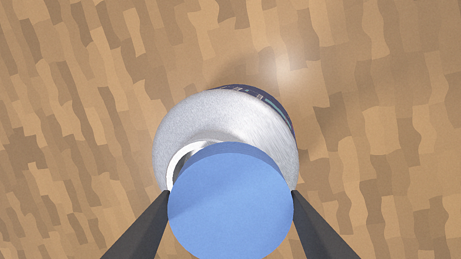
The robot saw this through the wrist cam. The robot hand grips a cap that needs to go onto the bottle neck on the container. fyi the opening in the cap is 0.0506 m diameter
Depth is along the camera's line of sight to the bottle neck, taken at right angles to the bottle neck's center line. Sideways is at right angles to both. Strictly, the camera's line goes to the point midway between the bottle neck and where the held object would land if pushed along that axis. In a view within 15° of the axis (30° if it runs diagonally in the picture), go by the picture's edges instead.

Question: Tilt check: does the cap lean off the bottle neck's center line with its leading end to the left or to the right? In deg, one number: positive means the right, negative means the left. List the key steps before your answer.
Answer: Leading end at (230, 194)
10 mm back along its center line: (230, 204)
If it were straight, that would be at (226, 204)
The difference has a component of 4.0 px to the right
At about 2.24 px/mm, that's 4.0 / 2.24 = 1.8 mm
Its back end leans asin(1.8 / 10) = 10° that way, so its leading end points to the left
Answer: -10
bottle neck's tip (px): (209, 184)
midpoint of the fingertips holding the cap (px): (230, 200)
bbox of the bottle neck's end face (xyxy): [166, 141, 254, 225]
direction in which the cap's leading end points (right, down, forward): [0.00, -0.24, 0.97]
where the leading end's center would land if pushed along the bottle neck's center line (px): (232, 188)
